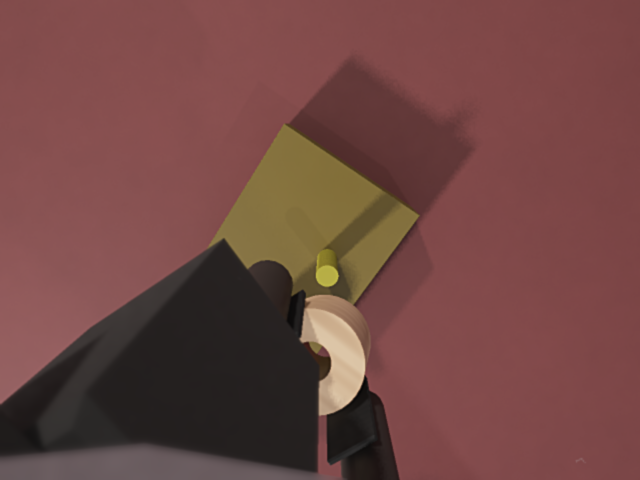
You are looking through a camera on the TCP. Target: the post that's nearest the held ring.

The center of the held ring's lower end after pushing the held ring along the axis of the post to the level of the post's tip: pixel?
[326, 270]

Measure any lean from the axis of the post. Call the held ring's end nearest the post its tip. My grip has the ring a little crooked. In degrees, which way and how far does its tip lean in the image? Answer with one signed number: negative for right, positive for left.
-9°

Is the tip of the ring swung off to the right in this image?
Yes.

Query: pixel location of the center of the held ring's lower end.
[325, 339]

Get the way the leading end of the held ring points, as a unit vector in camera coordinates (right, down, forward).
[0.18, -0.03, 0.98]

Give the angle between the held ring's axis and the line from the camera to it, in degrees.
18°

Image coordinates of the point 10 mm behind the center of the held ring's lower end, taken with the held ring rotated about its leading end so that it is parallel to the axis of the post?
[325, 361]

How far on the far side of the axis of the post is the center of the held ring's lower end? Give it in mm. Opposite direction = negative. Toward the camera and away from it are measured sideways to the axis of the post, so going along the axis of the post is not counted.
-2

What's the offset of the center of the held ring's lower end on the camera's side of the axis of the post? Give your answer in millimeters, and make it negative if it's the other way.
2

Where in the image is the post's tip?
[327, 276]

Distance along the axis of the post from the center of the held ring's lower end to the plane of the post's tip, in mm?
51 mm

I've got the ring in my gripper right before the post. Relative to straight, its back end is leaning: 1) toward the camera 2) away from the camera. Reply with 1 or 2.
1

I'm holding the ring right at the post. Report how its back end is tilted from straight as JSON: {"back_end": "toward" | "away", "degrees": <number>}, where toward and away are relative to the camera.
{"back_end": "toward", "degrees": 13}

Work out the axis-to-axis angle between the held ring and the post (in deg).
16°
